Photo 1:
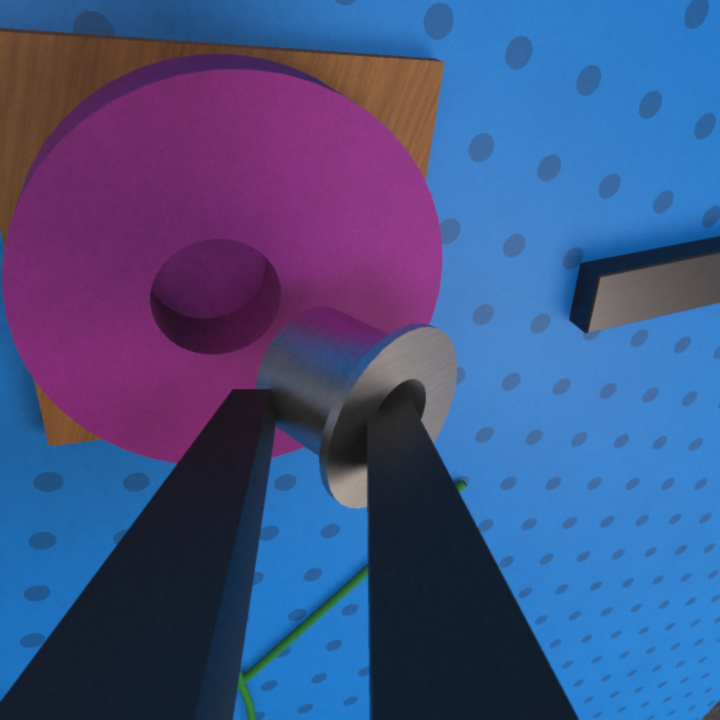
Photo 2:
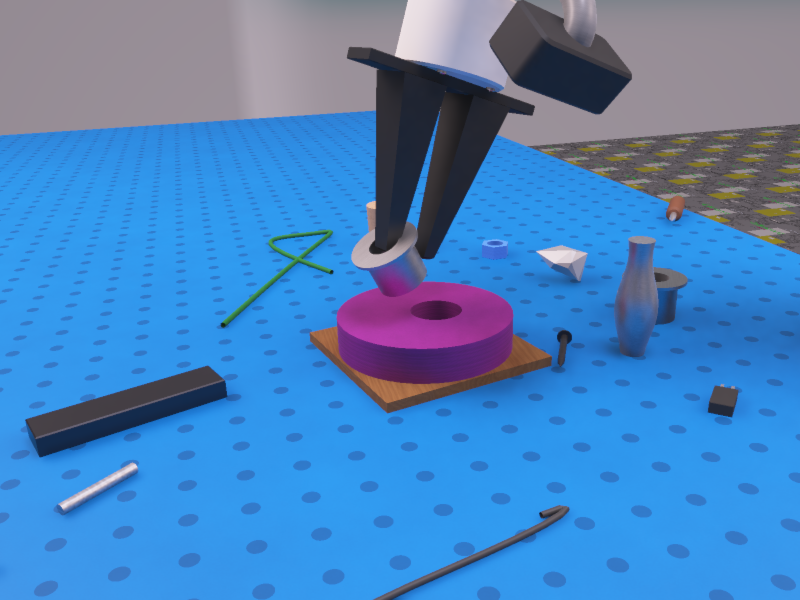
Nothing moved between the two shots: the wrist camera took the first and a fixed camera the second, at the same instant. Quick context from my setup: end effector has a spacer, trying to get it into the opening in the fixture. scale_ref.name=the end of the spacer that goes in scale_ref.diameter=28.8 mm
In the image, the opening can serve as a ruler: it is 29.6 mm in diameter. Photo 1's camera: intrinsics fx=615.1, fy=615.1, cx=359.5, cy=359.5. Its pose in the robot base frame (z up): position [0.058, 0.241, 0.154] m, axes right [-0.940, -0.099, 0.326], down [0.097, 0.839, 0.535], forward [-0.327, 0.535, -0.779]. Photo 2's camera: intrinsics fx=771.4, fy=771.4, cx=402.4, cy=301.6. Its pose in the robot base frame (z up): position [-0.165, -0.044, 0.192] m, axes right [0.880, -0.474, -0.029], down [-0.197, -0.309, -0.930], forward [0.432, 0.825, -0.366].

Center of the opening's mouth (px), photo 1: x=218, y=299
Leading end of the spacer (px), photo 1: x=307, y=368
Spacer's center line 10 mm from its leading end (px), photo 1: x=339, y=386
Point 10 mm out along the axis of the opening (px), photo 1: x=224, y=321
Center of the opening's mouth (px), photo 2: x=436, y=310
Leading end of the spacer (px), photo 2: x=403, y=279
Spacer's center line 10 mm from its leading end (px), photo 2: x=395, y=265
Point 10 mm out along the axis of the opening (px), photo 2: x=435, y=293
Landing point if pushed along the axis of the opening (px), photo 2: x=404, y=311
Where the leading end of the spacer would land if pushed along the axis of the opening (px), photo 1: x=286, y=324
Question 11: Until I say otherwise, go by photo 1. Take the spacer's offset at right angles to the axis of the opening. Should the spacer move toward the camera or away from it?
toward
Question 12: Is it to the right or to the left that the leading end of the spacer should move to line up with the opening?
Left
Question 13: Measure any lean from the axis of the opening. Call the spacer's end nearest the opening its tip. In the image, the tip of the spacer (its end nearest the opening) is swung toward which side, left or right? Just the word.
left
